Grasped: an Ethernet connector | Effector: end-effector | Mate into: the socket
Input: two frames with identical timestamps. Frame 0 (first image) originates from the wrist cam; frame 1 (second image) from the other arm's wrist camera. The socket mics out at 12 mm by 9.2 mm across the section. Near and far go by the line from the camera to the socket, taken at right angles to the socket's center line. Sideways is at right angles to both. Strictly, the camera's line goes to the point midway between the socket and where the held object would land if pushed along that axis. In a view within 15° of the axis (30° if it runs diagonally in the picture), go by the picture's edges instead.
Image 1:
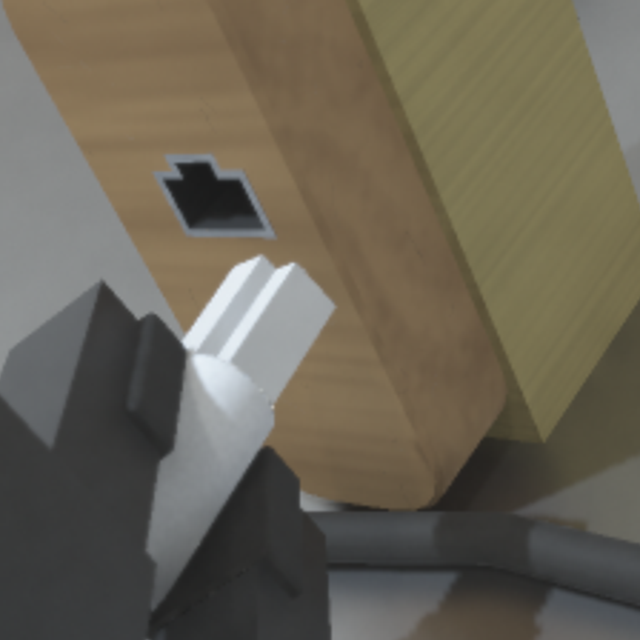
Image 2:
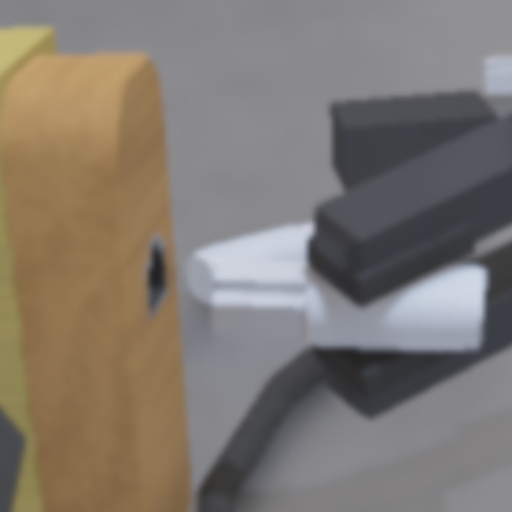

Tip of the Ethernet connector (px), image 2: x=216, y=297
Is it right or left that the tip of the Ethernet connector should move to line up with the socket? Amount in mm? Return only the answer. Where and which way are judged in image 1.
Left, 12.2 mm
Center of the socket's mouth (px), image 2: x=156, y=279
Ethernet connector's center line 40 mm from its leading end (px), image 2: x=464, y=307
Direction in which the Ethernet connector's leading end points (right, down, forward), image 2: [-0.99, -0.06, 0.11]
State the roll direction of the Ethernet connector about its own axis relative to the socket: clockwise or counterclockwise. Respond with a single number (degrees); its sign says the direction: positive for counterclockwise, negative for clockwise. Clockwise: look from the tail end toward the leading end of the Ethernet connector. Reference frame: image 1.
18
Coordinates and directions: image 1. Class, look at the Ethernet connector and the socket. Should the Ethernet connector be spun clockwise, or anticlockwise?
clockwise
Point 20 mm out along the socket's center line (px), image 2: x=283, y=280
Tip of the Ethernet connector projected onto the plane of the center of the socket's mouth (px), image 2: x=175, y=296
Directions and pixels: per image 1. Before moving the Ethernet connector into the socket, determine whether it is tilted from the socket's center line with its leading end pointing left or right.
Left
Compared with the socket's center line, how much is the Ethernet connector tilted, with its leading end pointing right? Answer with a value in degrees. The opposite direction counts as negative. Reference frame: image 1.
-5
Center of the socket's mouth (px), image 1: x=214, y=204
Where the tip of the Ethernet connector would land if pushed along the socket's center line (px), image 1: x=316, y=256
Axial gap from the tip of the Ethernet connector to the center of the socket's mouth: 6.8 mm
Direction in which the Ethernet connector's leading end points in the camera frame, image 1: [0.45, -0.74, 0.50]
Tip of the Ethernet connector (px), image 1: x=283, y=295
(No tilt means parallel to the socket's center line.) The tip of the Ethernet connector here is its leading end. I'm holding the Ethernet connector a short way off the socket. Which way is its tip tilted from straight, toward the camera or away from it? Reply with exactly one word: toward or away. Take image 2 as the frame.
toward
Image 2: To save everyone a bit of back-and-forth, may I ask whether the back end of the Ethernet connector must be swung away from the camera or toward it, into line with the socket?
Toward
